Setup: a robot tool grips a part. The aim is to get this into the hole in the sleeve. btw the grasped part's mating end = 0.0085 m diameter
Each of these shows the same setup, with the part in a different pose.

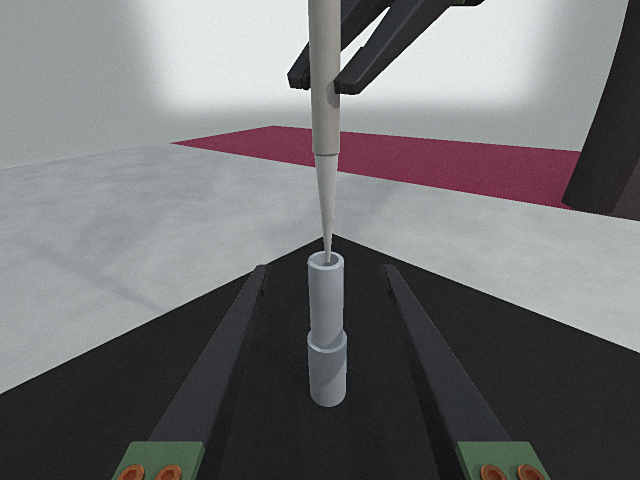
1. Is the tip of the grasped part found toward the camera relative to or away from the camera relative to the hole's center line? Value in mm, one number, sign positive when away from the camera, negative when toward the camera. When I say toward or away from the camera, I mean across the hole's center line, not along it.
-5
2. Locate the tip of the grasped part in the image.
(327, 261)

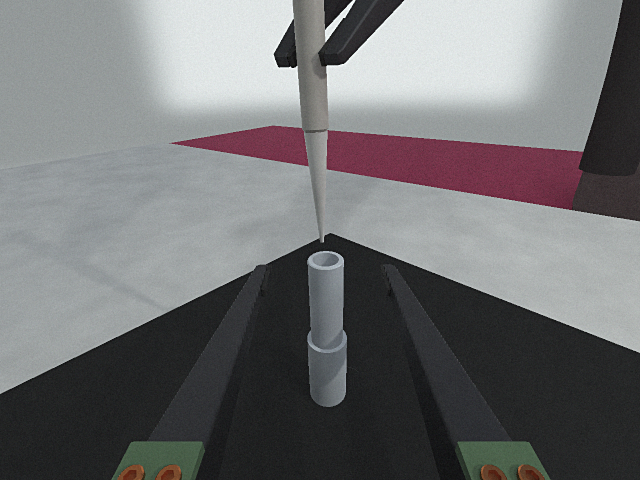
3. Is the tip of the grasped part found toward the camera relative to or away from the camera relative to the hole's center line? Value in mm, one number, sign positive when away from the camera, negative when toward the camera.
-1
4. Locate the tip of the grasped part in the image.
(322, 241)

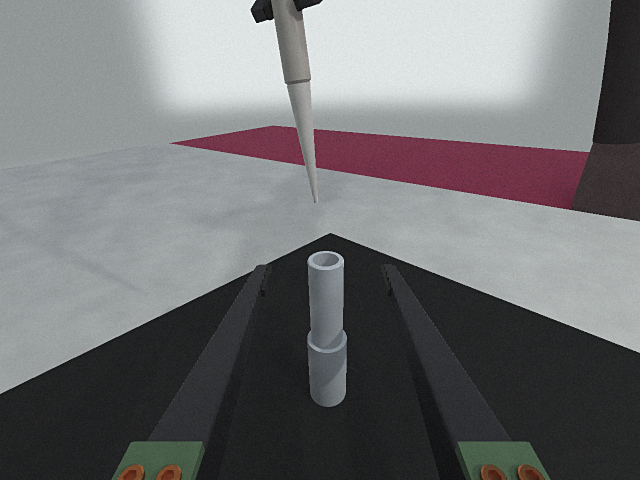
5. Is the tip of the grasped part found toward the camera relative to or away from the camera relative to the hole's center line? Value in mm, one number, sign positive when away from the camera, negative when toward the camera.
4
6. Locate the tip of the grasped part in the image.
(316, 202)

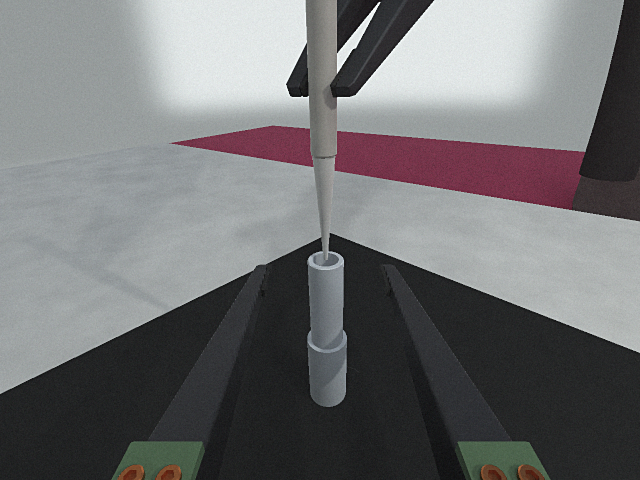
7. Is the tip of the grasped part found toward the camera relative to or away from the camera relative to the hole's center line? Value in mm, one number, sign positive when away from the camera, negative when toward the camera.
0
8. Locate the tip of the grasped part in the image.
(325, 259)

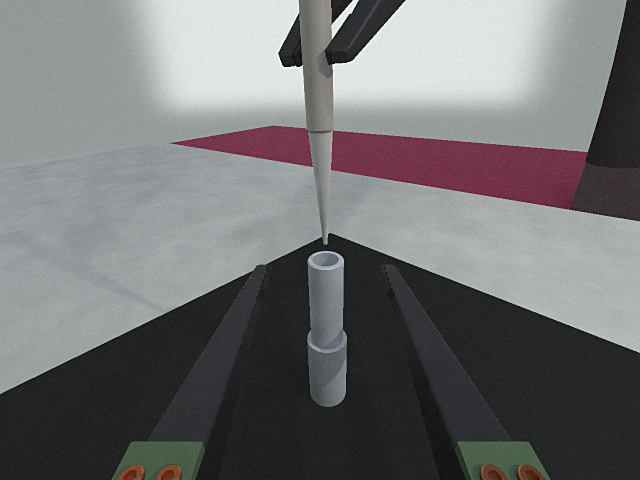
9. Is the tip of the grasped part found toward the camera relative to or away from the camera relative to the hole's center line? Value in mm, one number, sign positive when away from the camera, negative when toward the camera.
-3
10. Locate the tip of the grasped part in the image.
(325, 243)

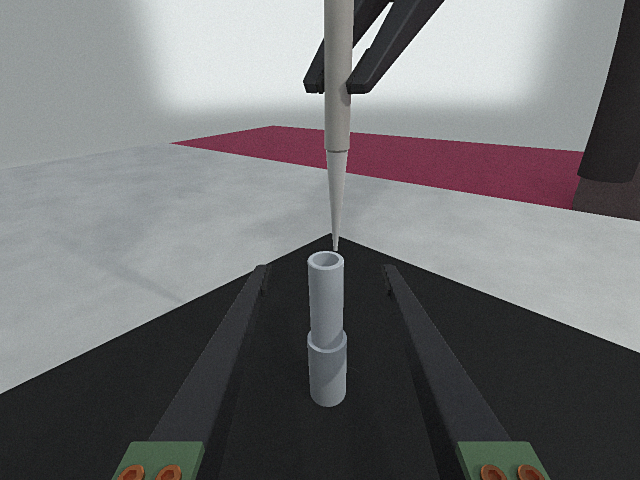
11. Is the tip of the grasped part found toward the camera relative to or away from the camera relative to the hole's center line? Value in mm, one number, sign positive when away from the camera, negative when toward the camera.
7
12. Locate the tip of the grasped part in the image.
(335, 250)

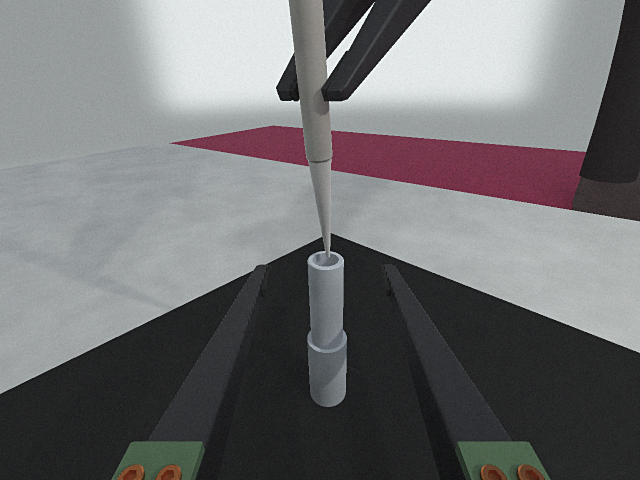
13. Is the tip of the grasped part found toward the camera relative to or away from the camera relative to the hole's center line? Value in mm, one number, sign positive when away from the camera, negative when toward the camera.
2
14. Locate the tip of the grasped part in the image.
(328, 256)

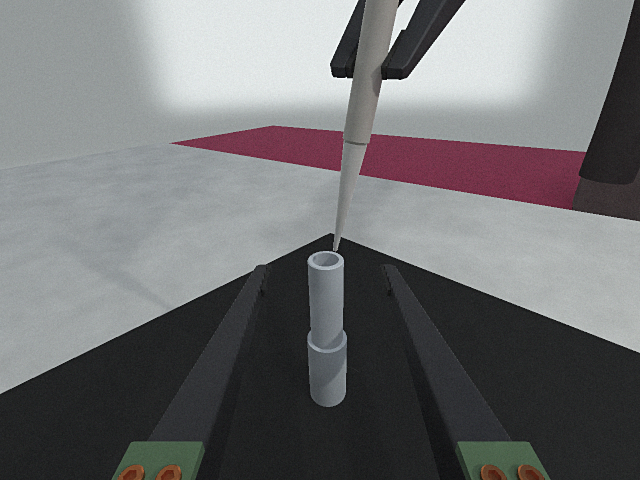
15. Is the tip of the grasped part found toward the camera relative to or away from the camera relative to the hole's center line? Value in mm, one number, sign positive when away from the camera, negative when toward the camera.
-3
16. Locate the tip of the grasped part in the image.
(335, 250)
